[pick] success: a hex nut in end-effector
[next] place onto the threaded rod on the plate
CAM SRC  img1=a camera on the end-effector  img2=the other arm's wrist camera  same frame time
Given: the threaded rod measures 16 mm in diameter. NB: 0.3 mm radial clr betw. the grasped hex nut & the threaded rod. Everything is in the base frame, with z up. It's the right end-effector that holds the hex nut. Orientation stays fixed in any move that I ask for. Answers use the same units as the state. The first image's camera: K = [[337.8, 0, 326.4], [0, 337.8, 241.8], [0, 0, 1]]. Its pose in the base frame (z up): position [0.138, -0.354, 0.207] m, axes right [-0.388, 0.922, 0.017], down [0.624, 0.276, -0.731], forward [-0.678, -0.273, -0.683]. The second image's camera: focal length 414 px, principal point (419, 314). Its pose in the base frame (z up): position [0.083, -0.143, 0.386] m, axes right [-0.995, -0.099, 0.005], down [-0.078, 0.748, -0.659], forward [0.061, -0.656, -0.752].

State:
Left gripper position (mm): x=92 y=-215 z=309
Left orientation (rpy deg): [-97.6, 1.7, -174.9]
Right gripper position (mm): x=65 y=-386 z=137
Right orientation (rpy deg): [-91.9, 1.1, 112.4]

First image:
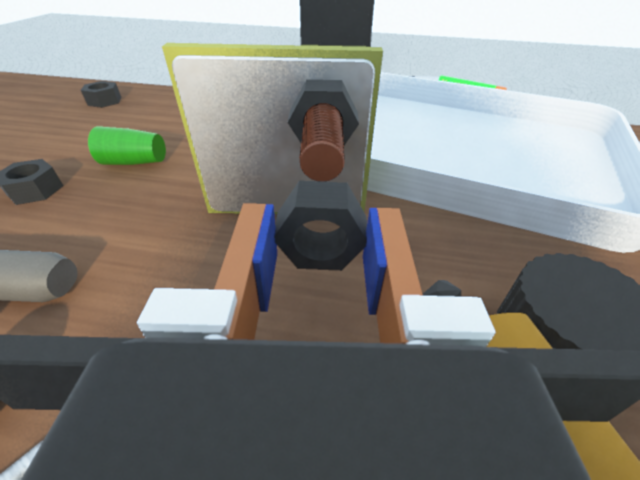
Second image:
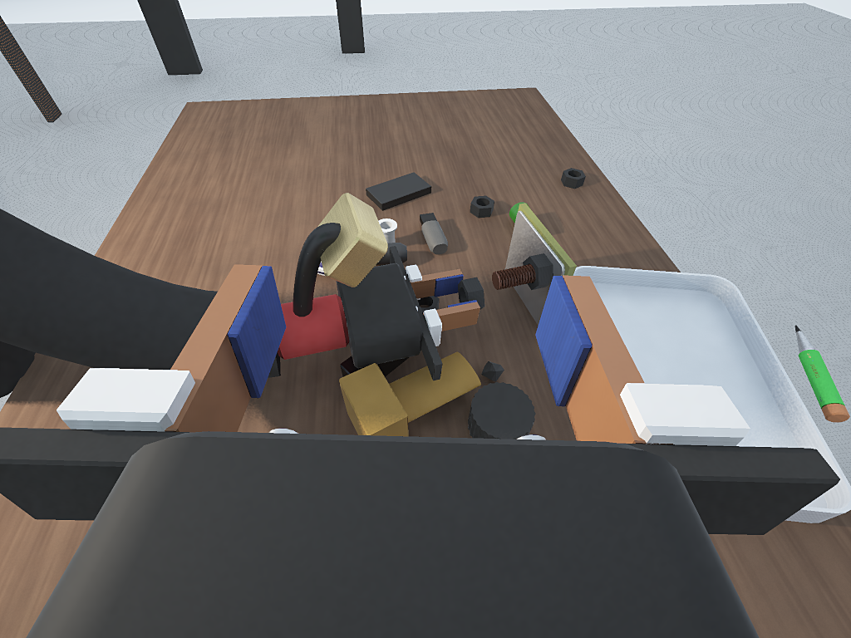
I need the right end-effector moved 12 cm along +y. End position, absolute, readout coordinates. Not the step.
x=65 y=-266 z=137
